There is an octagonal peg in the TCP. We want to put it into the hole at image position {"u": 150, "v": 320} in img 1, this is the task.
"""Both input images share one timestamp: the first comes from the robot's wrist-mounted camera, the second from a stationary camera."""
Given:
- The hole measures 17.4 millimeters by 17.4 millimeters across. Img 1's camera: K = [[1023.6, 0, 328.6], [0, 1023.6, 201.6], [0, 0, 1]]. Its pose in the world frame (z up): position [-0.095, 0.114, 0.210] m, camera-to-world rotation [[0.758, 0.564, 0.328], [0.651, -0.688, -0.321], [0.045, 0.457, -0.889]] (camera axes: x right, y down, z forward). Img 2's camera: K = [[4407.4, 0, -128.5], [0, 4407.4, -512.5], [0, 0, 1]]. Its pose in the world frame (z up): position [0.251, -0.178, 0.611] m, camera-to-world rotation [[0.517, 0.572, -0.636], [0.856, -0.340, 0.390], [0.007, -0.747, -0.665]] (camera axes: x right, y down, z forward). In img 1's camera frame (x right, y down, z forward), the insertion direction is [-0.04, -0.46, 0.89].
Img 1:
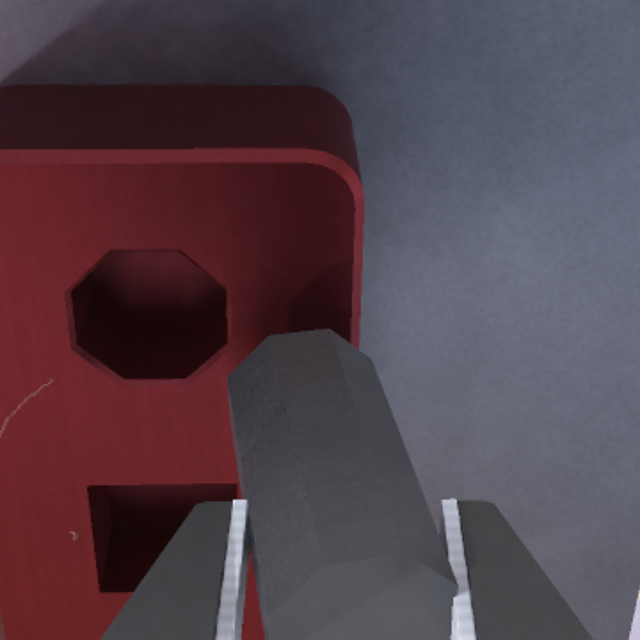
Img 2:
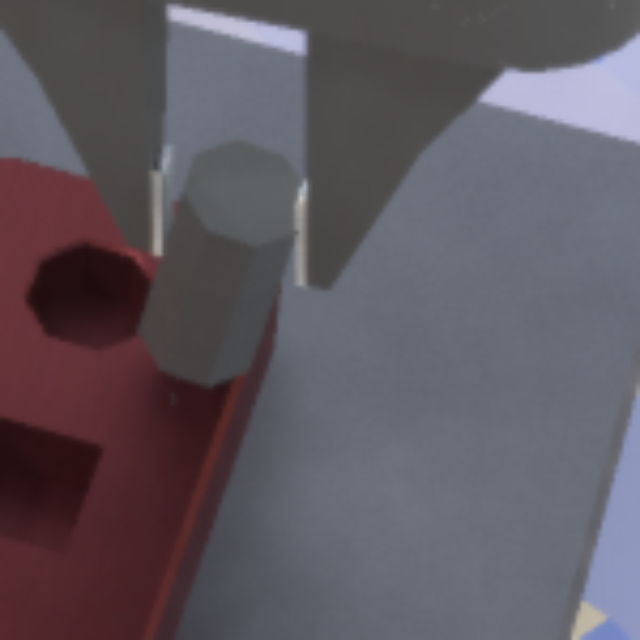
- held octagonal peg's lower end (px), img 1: [300, 392]
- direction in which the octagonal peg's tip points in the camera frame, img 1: [-0.19, -0.45, 0.87]
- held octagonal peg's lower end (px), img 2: [198, 333]
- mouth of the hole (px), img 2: [92, 293]
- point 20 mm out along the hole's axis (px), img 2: [97, 203]
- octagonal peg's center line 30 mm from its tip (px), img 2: [242, 204]
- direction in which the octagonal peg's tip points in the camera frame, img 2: [-0.14, 0.71, 0.69]
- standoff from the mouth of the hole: 5.7 mm
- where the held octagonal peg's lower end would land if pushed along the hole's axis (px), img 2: [196, 358]
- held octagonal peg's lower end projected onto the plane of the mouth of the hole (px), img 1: [299, 361]
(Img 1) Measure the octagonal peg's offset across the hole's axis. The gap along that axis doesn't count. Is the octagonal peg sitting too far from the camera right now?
Yes
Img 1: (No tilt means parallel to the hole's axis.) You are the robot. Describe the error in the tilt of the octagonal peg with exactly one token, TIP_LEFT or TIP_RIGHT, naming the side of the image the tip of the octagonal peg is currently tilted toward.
TIP_LEFT
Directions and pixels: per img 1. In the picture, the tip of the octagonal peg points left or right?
left
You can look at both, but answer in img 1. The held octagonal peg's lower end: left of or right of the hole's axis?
right
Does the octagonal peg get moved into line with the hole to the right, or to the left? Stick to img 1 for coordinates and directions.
left
